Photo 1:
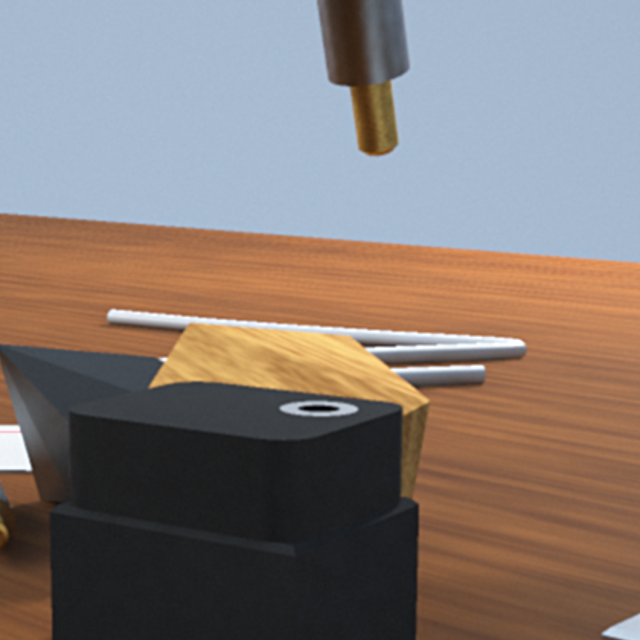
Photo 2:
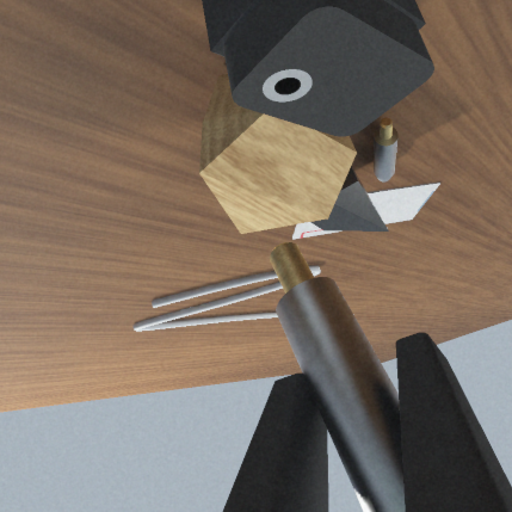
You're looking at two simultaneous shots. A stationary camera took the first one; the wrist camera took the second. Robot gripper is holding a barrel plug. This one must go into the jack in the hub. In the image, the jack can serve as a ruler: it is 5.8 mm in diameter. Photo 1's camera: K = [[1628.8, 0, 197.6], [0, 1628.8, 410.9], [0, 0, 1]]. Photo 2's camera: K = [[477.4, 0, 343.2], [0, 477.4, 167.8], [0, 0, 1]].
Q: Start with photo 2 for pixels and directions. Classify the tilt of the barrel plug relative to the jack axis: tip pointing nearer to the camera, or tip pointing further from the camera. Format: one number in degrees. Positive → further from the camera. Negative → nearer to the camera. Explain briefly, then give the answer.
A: If it were straight, the barrel plug would be seen about 71° from end-on
It's seen about 55° from end-on
Its tail end leans 71 - 55 = 16° nearer to the camera, so its tip points further from the camera
=> +16
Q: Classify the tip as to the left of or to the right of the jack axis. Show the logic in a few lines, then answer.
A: Tip at (282,249), jack at (287,86)
Gap along the axis ≈ 34.9 mm
Pushed straight in, it lands at (250,96)
Its miss has a component of 38.5 px to the left
Scale that way ≈ 4.74 px/mm
Offset = 38.5 / 4.74 = 8.1 mm
=> Left
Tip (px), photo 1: (379,150)
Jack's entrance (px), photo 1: (319,408)
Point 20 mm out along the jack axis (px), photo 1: (320,263)
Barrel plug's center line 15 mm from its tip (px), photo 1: (364,42)
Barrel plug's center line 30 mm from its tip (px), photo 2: (361,407)
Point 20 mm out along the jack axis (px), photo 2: (308,166)
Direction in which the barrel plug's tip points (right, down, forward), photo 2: [-0.45, -0.63, 0.64]
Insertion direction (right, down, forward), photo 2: [-0.25, -0.86, 0.45]
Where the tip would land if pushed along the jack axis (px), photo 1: (374,405)
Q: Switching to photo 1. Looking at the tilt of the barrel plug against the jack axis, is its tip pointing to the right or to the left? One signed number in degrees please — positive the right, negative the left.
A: +8
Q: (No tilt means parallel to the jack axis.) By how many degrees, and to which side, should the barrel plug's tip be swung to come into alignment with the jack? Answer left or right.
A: 8 degrees, left
